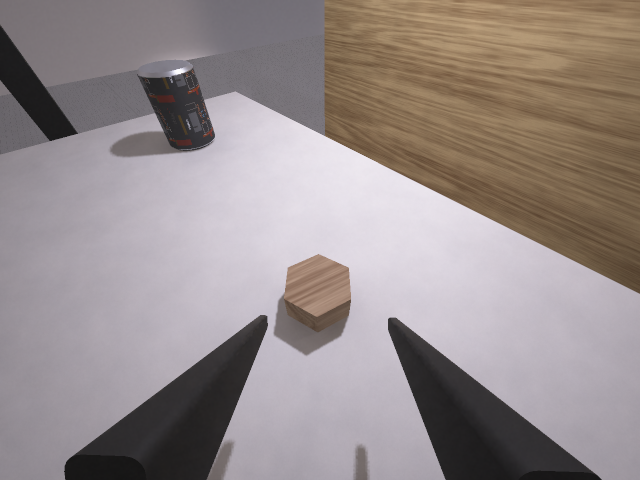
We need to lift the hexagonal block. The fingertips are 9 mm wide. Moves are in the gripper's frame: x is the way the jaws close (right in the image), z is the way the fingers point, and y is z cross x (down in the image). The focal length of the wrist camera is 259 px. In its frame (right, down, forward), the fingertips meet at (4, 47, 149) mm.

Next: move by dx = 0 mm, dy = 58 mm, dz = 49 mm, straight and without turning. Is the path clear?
No
